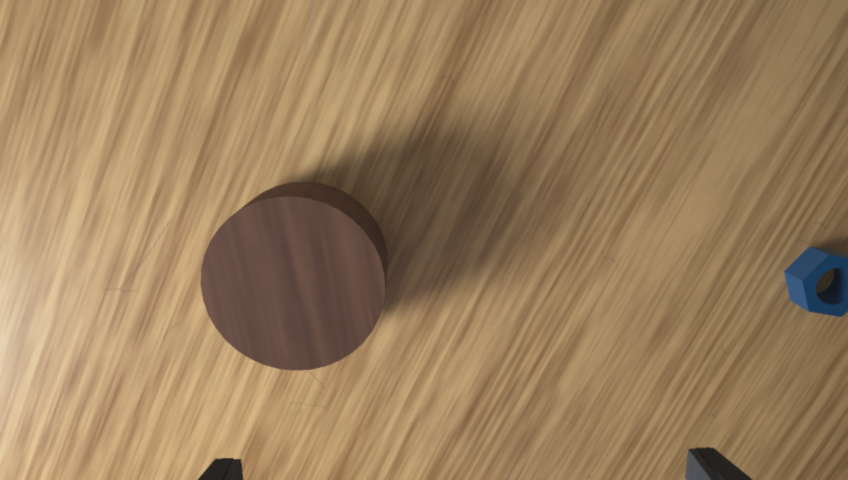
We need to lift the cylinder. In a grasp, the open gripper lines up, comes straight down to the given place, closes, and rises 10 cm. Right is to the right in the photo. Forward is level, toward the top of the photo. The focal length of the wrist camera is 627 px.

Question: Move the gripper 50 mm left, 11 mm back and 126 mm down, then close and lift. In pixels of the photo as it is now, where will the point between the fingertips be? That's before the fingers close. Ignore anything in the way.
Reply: (314, 302)

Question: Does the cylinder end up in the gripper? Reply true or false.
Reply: true
